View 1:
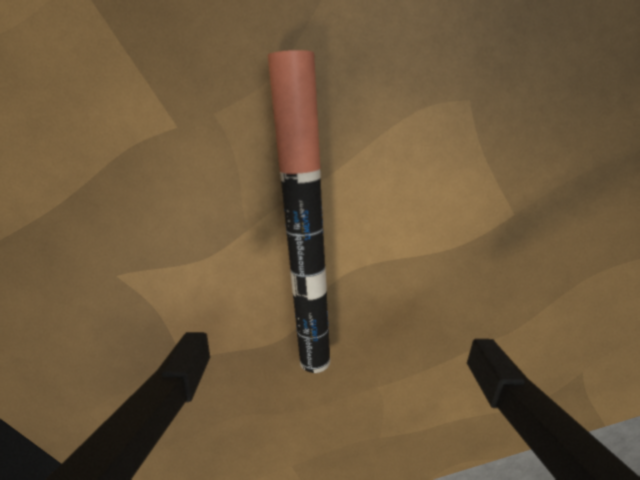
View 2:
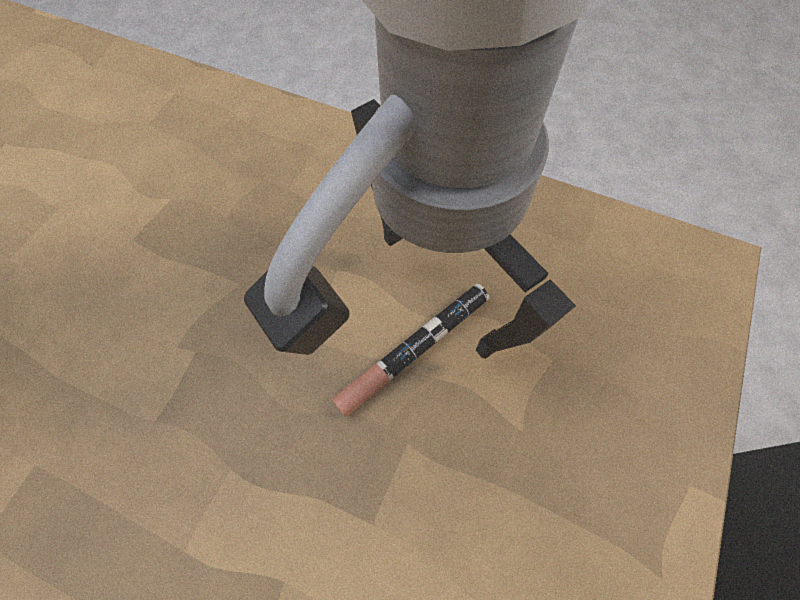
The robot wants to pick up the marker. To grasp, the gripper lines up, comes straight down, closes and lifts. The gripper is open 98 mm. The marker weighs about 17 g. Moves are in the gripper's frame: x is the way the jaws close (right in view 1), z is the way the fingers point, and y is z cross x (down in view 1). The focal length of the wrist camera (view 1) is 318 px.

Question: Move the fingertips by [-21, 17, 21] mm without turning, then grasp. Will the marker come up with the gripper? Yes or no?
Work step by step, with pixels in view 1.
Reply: Open fingertips: [181, 342] and [395, 347]
Their height above the table: 21 mm
Way in: clear.
Between the pads: nothing. They close 5 mm short of it.
Answer: No

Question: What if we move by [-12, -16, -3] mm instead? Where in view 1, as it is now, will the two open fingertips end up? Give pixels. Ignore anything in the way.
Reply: [165, 313] and [447, 320]
